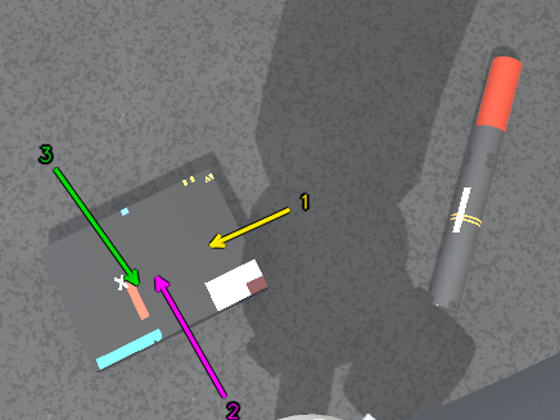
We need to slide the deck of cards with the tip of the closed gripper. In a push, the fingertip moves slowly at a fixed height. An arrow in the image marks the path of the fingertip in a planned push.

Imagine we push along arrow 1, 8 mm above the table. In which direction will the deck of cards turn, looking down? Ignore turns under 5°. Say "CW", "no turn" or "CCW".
no turn

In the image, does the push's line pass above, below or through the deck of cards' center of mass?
Through it

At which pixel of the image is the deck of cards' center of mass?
(155, 270)

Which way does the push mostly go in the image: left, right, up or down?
left

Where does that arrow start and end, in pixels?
From (288, 210) to (212, 244)
